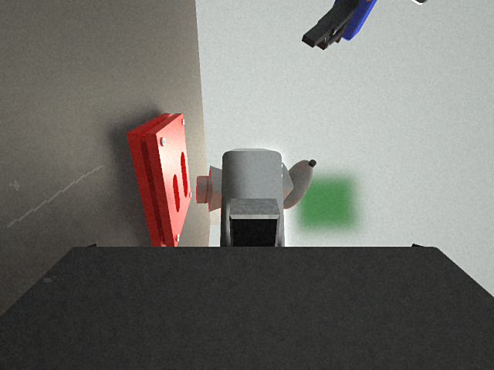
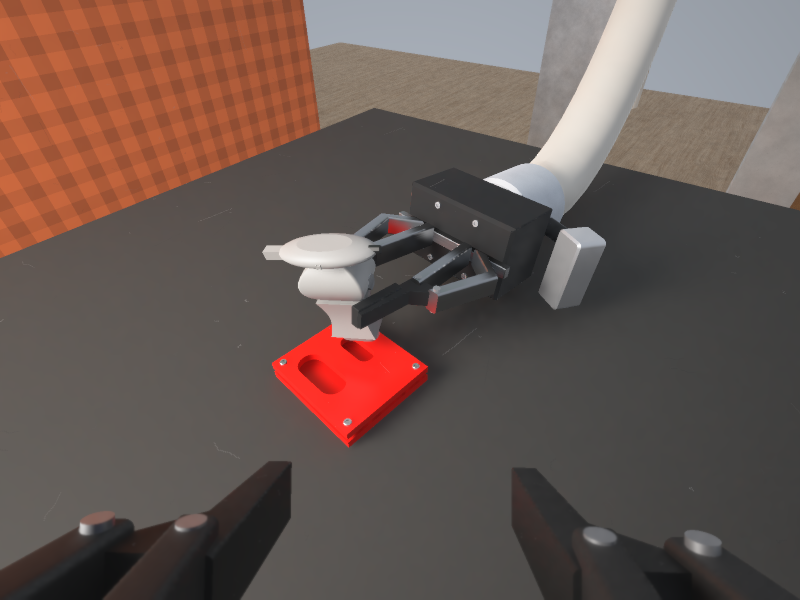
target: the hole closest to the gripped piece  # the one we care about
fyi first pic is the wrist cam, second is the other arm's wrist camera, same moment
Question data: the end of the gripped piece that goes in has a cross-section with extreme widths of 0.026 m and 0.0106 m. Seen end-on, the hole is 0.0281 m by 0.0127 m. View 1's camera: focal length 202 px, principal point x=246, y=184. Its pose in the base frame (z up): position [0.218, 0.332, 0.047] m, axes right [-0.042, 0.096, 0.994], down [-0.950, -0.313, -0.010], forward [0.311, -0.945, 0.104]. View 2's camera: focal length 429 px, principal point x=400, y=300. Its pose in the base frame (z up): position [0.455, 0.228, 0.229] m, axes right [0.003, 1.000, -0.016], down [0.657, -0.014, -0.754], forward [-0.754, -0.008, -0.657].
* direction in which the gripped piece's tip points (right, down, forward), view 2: [0.19, 0.69, 0.70]
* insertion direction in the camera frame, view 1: [-0.99, 0.01, -0.10]

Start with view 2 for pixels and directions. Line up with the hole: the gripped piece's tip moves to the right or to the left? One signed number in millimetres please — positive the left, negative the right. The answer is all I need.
3.6

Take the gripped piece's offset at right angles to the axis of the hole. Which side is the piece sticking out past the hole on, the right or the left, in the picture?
right
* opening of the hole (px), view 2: x=357, y=348
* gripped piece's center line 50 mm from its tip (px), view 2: x=338, y=280

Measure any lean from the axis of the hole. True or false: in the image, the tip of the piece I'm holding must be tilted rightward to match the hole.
False

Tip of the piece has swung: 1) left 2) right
2

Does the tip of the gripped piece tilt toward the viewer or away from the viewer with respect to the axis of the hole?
away

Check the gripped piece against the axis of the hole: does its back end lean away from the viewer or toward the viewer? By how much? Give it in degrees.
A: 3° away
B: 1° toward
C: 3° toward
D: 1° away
C
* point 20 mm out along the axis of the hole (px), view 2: x=354, y=327

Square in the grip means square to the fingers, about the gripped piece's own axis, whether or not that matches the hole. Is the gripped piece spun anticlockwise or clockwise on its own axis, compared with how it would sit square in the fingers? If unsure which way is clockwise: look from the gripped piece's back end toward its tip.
anticlockwise
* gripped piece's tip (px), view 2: x=361, y=334
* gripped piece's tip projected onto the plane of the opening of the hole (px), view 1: x=175, y=190
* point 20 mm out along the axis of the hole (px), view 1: x=206, y=193
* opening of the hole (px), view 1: x=176, y=193
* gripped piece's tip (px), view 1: x=196, y=190
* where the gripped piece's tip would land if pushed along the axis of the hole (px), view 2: x=362, y=349
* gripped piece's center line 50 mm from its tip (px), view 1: x=266, y=188

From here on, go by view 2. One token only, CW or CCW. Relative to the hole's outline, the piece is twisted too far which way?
CCW
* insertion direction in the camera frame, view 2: [0.02, 0.75, 0.66]
